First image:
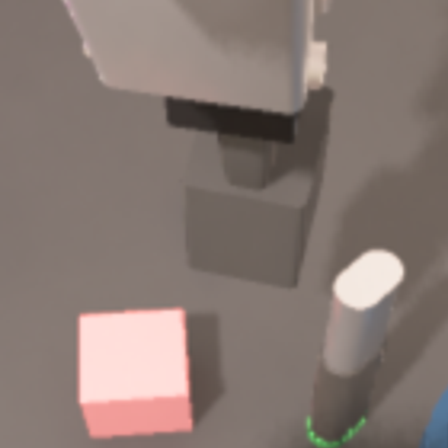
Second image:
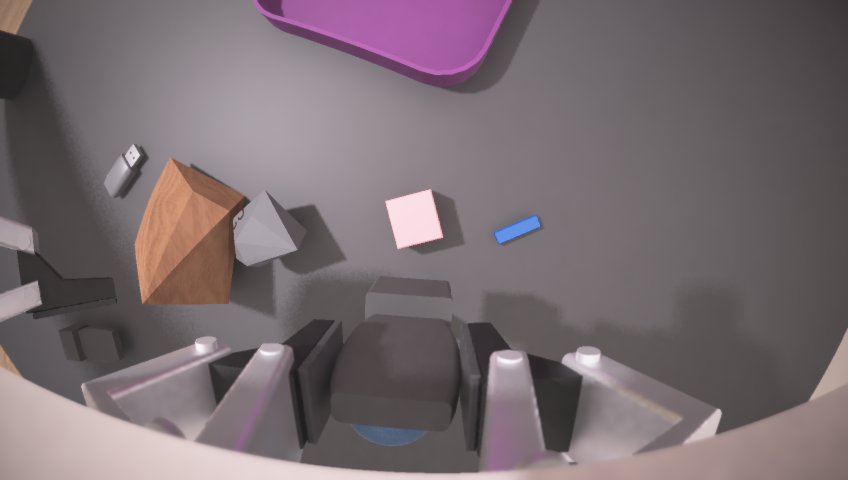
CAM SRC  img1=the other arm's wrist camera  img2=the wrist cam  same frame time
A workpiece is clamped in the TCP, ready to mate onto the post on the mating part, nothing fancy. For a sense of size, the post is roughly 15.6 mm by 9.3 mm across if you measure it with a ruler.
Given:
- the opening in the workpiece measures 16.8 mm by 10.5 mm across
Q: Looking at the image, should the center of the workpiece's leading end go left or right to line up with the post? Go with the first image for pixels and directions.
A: Right

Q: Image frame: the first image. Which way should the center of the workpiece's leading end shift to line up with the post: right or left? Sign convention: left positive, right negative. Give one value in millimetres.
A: -23.1

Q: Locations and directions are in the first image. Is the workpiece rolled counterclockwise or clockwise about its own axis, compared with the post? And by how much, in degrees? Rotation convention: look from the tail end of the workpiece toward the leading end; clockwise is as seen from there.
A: Counterclockwise, 32.7°

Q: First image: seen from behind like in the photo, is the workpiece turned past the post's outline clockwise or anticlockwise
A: anticlockwise

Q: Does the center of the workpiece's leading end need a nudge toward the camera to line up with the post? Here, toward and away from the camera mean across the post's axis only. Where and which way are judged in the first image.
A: Yes

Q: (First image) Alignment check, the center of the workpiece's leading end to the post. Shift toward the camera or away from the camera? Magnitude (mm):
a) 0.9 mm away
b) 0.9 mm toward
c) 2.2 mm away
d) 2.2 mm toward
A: d

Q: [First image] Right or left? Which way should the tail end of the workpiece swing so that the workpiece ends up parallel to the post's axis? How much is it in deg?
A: 0.0°

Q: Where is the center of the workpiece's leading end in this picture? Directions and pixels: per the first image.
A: x=256, y=222

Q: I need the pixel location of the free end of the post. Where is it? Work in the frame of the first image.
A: x=369, y=278

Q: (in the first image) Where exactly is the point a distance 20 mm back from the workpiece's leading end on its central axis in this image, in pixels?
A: x=259, y=151

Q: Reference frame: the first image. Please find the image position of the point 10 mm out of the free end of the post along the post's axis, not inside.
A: x=376, y=249

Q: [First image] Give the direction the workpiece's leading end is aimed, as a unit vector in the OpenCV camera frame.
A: [-0.04, 0.48, 0.88]

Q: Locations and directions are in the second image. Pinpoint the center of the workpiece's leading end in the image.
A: x=411, y=305

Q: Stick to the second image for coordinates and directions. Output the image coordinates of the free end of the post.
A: x=409, y=350

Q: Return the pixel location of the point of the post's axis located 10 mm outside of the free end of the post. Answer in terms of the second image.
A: x=408, y=360

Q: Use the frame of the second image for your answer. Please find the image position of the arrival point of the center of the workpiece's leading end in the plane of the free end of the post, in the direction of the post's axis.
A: x=413, y=297

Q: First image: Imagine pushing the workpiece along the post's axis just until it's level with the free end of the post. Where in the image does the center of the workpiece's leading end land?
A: x=255, y=254

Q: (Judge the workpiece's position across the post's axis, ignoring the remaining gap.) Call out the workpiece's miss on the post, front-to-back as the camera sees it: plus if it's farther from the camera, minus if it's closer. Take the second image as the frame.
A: -23.1 mm

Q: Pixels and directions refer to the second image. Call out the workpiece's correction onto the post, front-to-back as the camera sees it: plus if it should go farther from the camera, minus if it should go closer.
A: +23.1 mm
